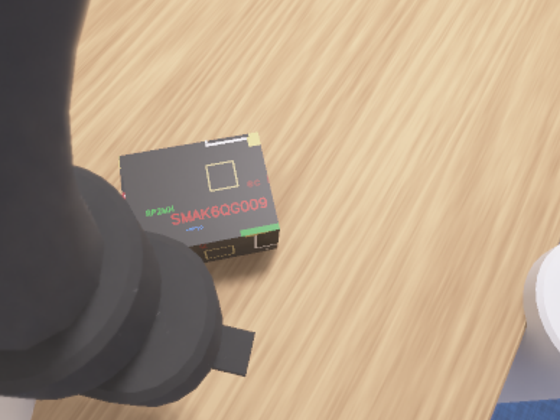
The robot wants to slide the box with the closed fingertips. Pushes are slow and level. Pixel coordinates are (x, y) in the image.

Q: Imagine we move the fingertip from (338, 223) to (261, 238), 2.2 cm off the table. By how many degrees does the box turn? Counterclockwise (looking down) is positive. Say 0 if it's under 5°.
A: -11
